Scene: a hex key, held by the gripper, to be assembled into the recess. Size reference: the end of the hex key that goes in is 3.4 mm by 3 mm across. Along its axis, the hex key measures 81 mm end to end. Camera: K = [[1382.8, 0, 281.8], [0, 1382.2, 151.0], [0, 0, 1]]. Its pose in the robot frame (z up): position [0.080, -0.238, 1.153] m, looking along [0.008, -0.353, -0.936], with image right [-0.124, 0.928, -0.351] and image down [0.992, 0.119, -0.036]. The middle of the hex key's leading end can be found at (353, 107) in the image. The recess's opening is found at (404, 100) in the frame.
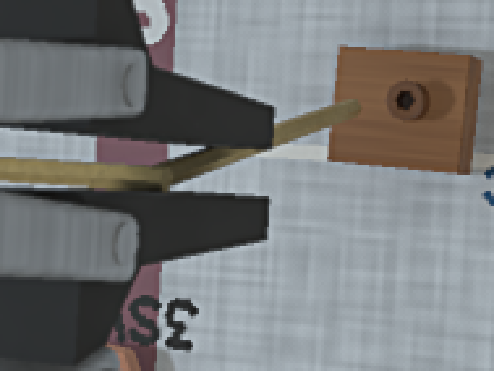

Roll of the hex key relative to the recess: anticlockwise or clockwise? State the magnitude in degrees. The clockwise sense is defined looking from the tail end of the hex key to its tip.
Hard to tell from this view: somewhere between 12° clockwise and 23° anticlockwise. A closer look or another angle would help.
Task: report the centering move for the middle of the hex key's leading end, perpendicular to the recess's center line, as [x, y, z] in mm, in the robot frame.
[-2.8, 5.6, 0.0]
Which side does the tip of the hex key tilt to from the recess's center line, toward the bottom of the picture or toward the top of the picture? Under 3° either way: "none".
Up
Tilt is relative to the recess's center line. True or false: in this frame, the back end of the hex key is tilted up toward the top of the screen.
False
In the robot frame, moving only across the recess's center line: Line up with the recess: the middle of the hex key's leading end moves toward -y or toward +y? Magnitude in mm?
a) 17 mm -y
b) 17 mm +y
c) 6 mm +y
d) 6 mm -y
c
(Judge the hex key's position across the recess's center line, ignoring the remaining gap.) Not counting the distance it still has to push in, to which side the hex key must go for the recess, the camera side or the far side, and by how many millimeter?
To the camera side, 5 mm.
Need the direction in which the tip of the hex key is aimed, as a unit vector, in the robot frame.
[-0.18, -0.01, -0.98]
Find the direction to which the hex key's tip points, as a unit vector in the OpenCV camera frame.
[0.36, -0.14, 0.92]
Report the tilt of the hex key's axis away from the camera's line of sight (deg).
19°
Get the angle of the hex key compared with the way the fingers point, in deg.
10°
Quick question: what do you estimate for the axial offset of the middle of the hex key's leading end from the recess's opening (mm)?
13 mm
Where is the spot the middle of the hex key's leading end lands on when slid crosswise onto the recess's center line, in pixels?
(385, 95)
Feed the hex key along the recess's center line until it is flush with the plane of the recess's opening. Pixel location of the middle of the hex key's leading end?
(374, 112)
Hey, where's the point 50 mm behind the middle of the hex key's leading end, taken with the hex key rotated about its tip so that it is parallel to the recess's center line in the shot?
(247, 84)
